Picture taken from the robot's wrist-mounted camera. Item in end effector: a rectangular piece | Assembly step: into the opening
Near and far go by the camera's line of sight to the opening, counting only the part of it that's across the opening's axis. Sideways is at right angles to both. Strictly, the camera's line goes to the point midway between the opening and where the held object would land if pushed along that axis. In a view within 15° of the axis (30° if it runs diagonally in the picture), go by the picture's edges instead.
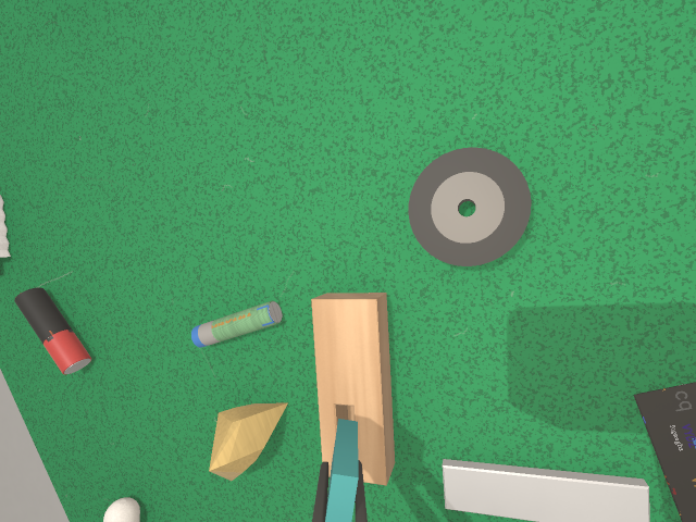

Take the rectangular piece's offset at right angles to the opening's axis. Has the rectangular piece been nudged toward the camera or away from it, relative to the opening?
Toward it
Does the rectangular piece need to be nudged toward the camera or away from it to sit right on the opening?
Away from it
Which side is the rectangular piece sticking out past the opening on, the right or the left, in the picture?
right
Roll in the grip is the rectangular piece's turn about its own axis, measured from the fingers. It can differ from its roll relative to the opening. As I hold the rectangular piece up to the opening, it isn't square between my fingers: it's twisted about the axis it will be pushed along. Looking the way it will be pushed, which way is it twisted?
Clockwise
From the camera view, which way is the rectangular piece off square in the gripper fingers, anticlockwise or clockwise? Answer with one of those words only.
clockwise
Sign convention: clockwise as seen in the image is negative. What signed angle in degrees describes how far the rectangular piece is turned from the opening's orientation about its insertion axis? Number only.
-11
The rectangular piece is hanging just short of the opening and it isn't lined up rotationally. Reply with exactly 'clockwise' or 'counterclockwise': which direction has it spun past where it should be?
clockwise
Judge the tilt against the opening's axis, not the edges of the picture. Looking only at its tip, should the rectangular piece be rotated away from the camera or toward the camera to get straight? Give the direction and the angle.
Toward the camera, 13°
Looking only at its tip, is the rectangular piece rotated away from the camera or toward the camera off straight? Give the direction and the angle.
Away from the camera, 13°
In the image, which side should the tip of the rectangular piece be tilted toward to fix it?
Right
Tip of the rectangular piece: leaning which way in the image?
Left
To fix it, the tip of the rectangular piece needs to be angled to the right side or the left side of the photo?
It needs to be angled to the right side.
